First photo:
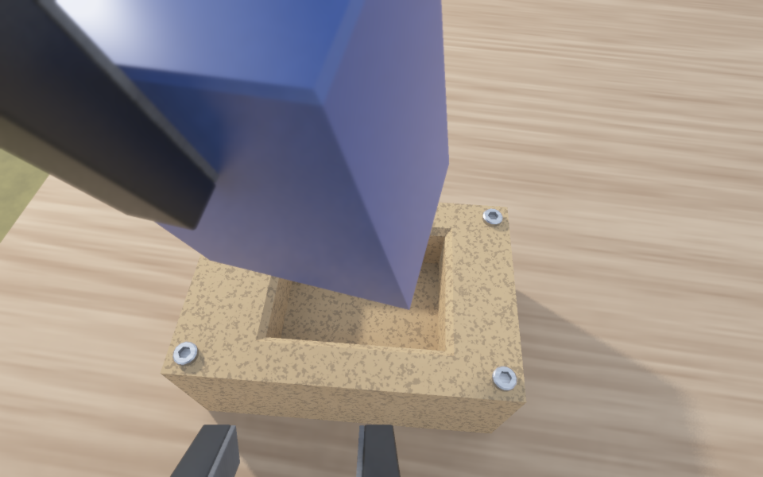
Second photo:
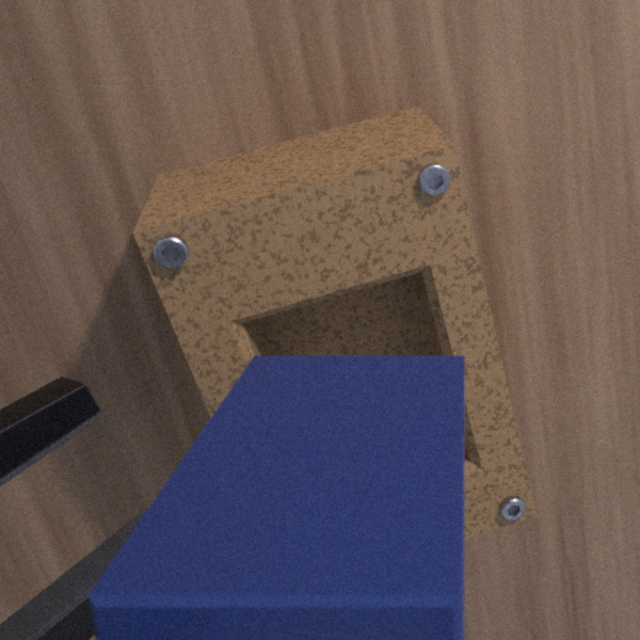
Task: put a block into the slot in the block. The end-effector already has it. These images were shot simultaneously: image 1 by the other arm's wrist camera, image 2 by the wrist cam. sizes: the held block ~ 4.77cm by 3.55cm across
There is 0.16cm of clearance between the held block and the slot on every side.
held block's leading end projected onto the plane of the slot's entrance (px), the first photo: (339, 286)
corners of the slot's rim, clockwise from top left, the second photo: (242, 327), (423, 275), (472, 465), (314, 515)
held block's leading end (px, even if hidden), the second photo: (365, 479)
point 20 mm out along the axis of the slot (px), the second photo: (376, 452)
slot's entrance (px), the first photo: (361, 280)
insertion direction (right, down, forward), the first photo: [-0.02, 0.55, 0.84]
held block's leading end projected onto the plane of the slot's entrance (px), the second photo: (347, 381)
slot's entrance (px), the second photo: (365, 401)

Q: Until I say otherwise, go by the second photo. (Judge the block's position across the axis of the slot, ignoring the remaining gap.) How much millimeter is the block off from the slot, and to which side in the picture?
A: 3.1 mm to the left

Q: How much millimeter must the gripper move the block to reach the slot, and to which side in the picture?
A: 3.1 mm to the right
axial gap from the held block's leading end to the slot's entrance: 36.4 mm
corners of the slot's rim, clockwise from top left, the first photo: (289, 222), (446, 233), (446, 348), (264, 334)
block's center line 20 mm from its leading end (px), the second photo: (349, 543)

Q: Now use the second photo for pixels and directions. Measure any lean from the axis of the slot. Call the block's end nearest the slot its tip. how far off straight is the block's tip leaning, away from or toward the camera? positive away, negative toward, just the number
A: +8.5°

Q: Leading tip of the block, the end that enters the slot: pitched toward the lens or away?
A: Away

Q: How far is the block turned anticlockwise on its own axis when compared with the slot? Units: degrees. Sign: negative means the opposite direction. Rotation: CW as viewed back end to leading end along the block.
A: -13.0

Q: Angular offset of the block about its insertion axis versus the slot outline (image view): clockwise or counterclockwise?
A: clockwise

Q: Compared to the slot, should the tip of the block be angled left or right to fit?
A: Left.
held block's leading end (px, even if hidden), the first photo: (330, 213)

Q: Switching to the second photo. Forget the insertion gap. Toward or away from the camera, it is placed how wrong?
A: Too much toward the camera
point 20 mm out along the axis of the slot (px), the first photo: (360, 244)
